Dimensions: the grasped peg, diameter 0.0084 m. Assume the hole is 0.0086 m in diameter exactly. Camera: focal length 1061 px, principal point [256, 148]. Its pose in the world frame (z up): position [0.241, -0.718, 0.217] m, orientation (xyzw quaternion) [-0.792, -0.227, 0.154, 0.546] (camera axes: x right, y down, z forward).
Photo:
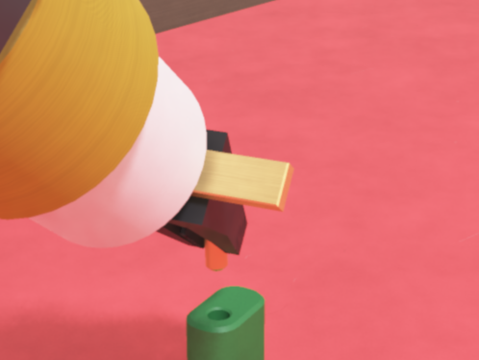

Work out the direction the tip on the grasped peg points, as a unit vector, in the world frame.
[0.03, 0.01, -1.00]
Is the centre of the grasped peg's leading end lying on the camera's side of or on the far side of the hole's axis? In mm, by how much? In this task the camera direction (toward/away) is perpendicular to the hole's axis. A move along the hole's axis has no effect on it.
0 mm
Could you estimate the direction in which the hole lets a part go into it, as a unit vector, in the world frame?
[0.00, 0.00, -1.00]
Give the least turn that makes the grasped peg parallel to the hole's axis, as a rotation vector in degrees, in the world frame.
[0, 2, 0]
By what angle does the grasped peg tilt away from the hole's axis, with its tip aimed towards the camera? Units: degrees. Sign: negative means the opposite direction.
1
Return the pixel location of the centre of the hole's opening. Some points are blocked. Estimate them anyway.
[218, 313]
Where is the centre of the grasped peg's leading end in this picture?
[216, 267]
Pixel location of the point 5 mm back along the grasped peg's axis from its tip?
[216, 255]
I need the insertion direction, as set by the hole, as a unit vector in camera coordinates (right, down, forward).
[0.00, 0.93, 0.36]
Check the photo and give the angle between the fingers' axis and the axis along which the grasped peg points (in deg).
51
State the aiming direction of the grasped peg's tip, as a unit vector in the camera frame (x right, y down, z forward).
[0.03, 0.94, 0.34]
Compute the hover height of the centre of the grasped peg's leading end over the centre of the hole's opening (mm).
19
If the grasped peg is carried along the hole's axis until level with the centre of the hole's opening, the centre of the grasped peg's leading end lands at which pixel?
[217, 313]
